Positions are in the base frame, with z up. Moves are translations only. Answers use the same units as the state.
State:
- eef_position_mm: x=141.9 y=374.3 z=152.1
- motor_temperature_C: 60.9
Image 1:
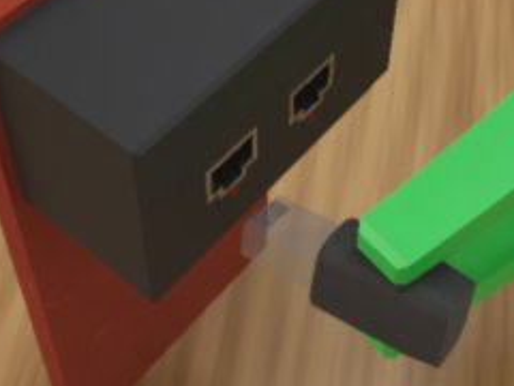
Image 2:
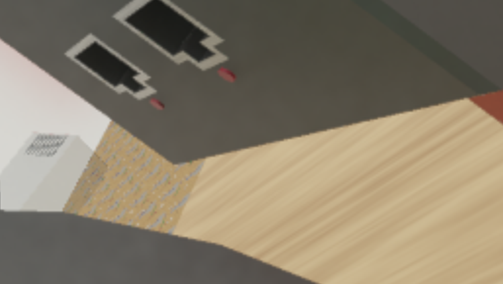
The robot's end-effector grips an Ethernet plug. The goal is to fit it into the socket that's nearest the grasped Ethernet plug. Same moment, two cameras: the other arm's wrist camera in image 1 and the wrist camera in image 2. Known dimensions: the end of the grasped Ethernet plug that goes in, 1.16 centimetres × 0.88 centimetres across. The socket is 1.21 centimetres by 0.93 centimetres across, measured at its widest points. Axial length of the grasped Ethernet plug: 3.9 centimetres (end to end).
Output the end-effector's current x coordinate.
141.9 mm
